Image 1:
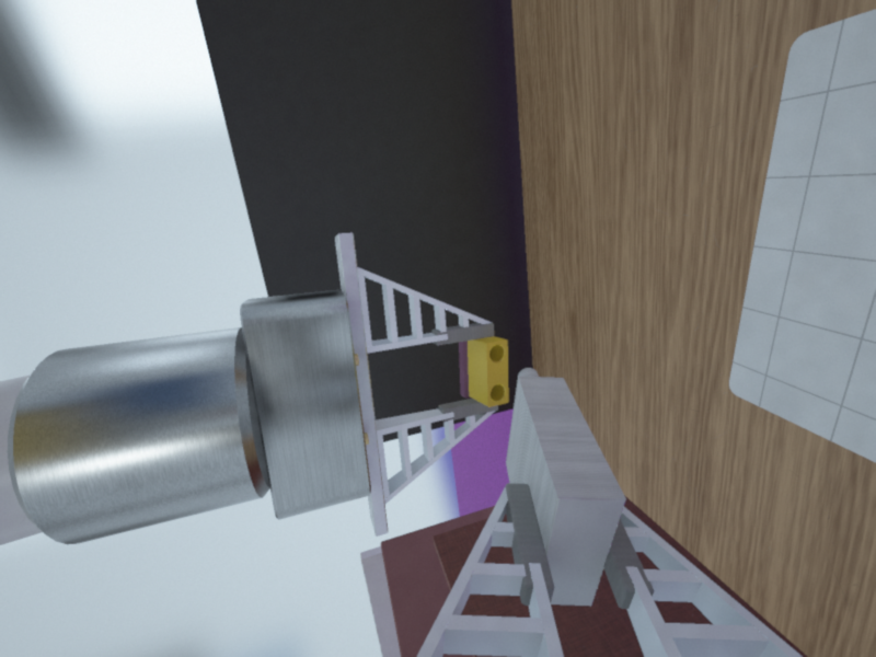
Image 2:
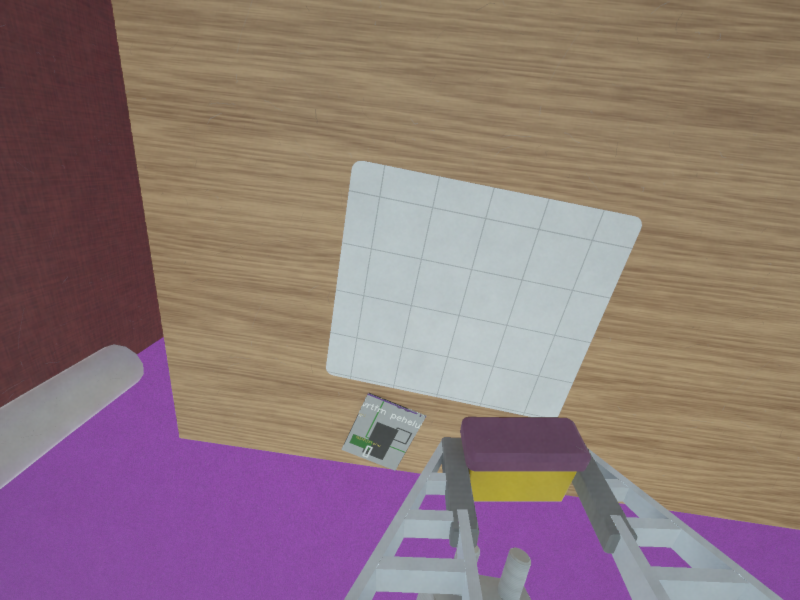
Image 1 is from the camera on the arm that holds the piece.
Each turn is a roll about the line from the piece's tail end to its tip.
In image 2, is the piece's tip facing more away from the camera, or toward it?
Toward
